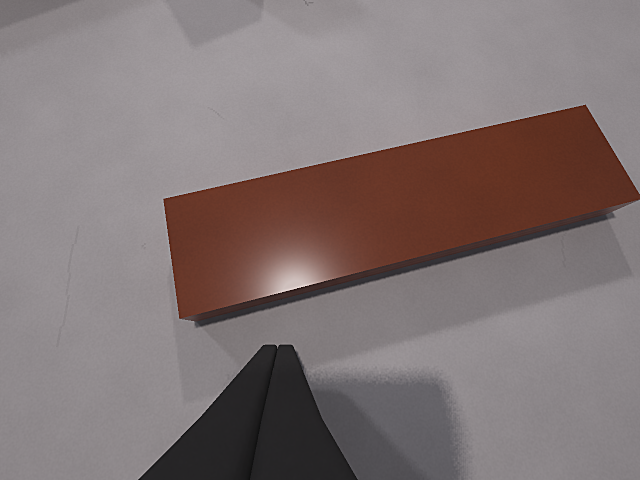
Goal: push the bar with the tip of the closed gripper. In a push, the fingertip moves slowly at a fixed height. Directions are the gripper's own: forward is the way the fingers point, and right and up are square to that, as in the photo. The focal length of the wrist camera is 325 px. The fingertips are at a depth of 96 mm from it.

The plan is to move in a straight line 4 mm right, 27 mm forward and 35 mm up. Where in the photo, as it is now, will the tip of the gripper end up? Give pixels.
(292, 218)

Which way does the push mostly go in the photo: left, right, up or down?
up

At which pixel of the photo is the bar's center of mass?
(401, 207)

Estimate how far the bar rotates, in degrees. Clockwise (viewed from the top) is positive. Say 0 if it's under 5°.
18
